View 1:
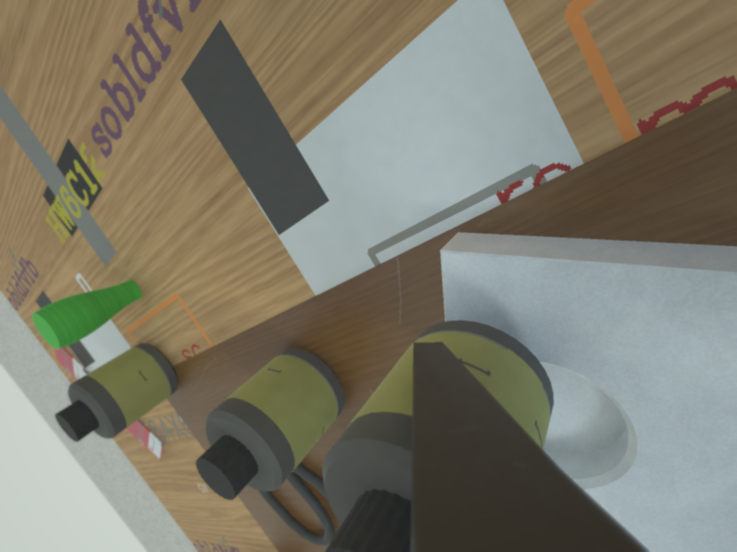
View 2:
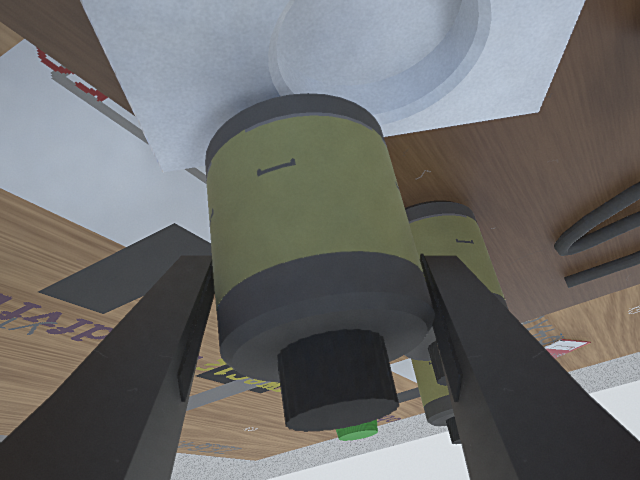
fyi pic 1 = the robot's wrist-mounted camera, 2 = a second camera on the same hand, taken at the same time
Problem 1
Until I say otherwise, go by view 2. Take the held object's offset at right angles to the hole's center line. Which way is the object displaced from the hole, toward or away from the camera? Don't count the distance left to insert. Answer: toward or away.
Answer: away
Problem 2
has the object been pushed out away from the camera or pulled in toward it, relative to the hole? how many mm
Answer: pushed out away from the camera, 13.0 mm
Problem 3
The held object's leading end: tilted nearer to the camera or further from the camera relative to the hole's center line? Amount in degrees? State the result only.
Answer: 0°
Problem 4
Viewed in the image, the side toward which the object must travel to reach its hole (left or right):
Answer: Right
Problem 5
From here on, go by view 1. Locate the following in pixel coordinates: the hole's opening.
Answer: x=542, y=427
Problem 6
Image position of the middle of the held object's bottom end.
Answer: x=476, y=379
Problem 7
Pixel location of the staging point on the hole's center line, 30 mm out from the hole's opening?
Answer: x=520, y=513
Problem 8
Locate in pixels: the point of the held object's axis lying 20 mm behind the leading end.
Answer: x=451, y=430
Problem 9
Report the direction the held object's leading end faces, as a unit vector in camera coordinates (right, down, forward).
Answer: [0.49, -0.42, 0.76]
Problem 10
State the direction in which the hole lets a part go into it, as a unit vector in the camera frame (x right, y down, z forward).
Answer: [0.49, -0.42, 0.76]
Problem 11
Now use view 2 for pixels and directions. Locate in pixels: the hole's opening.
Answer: x=379, y=51
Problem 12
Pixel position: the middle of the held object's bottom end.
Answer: x=294, y=152
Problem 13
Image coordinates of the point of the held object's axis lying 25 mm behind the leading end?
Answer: x=312, y=247
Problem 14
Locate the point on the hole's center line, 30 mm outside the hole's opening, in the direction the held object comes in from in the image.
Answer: x=414, y=162
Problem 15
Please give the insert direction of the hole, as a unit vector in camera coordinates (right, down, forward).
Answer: [-0.16, -0.85, 0.50]
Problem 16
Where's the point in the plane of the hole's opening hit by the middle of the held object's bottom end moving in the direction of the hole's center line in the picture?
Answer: x=288, y=118
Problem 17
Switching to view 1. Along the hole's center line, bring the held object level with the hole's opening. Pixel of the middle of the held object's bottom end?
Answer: x=487, y=358
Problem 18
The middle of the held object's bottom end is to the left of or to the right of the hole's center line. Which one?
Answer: Left
